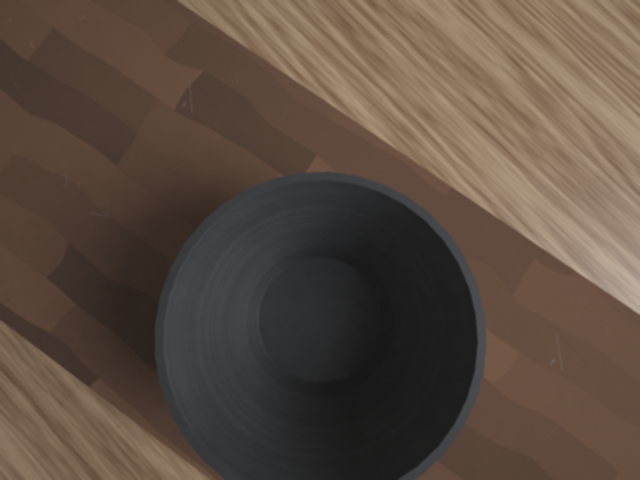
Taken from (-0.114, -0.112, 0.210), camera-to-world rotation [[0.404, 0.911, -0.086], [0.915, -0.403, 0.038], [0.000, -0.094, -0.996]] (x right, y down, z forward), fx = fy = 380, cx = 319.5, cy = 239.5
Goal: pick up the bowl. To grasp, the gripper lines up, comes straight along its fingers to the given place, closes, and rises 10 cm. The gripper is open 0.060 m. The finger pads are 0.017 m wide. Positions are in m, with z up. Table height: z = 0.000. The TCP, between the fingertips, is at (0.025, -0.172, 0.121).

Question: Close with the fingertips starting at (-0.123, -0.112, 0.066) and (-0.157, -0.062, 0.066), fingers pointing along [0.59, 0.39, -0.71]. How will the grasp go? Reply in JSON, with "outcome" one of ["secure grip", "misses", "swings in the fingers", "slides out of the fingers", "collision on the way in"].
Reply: {"outcome": "misses"}
